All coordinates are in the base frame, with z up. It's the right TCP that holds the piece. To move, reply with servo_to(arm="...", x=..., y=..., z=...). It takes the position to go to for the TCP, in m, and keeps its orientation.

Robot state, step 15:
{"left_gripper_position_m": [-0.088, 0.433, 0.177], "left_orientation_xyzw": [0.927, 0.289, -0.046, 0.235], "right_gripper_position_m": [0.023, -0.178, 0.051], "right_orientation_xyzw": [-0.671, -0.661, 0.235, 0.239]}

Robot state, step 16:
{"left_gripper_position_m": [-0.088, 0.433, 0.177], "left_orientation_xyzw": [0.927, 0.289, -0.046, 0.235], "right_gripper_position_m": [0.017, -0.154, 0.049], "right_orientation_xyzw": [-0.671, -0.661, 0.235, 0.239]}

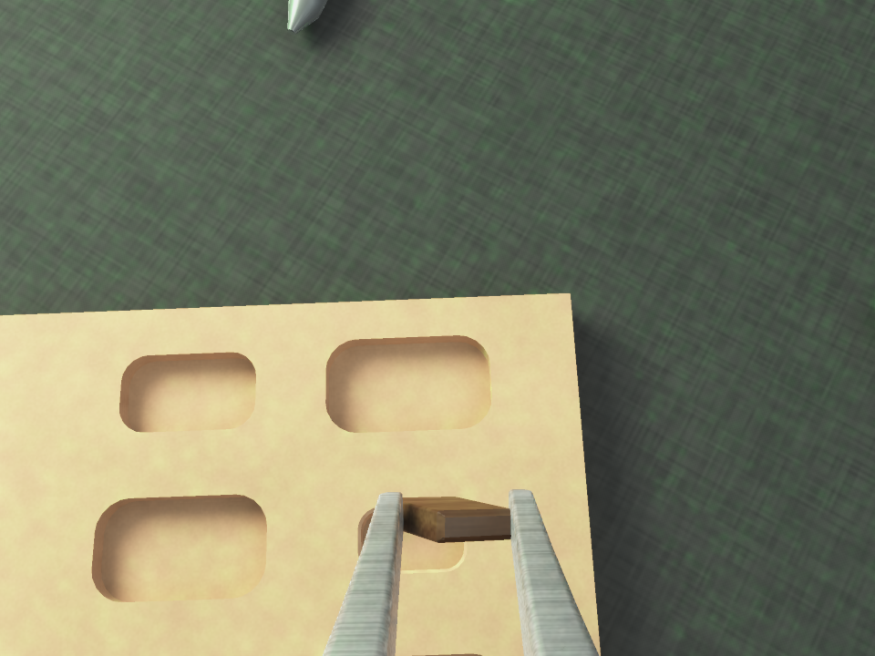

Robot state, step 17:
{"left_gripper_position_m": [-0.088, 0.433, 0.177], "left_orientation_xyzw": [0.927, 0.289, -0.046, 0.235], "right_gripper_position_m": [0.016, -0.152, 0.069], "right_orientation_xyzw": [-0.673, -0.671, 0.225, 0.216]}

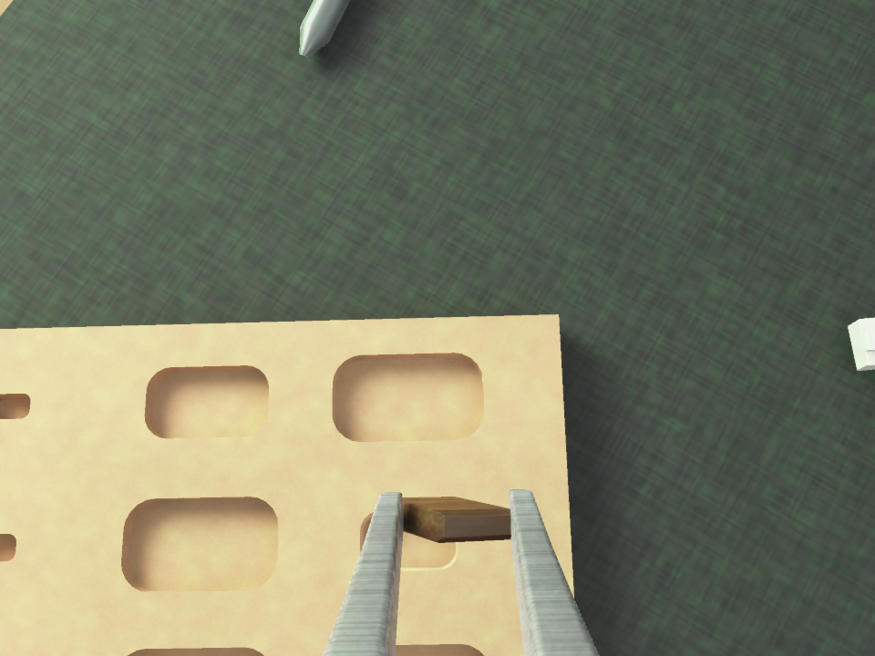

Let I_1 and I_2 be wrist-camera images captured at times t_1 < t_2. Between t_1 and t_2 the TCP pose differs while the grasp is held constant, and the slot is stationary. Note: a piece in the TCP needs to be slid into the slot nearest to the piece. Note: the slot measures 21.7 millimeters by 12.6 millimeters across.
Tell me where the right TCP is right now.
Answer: [0.016, -0.152, 0.069]

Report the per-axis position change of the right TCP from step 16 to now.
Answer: [-0.001, 0.002, 0.020]
